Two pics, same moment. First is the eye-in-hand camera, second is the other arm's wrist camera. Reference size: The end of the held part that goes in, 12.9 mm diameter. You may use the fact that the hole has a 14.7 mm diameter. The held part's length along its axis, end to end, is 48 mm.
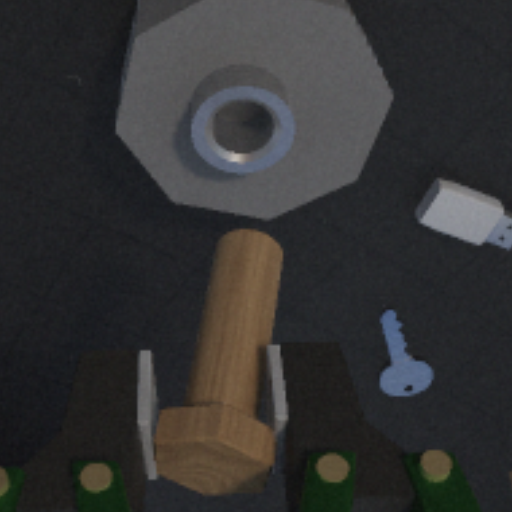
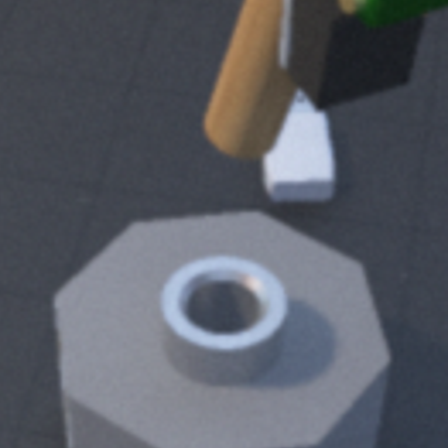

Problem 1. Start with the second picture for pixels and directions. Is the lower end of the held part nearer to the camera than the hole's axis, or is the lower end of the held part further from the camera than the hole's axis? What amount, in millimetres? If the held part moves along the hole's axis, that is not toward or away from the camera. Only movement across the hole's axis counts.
1 mm nearer
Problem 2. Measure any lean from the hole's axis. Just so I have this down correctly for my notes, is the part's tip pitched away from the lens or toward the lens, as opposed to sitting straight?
Away
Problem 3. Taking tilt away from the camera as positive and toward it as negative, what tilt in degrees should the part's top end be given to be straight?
+6°
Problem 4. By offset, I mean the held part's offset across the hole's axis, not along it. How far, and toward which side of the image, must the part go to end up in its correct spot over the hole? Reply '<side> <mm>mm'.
left 1mm
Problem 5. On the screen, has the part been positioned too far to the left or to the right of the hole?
It has been positioned too far to the right.
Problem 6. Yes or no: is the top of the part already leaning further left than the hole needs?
no
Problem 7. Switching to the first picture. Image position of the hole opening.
(243, 131)
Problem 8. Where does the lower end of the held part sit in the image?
(250, 247)
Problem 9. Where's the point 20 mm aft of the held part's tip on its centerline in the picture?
(235, 329)
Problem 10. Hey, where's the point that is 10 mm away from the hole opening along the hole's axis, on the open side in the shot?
(246, 153)
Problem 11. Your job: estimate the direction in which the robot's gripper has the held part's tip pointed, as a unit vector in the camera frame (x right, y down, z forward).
[0.18, -0.87, 0.47]
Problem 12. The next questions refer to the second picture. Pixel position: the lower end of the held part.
(239, 135)
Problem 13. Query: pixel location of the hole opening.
(224, 301)
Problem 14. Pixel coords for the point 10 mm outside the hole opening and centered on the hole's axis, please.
(225, 264)
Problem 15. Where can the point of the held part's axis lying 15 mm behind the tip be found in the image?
(263, 73)
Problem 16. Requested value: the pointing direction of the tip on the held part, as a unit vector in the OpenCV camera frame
[-0.21, 0.49, 0.84]
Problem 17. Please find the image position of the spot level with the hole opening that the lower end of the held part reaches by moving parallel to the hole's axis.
(230, 304)
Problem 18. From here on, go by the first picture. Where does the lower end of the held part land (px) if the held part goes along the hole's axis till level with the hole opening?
(237, 134)
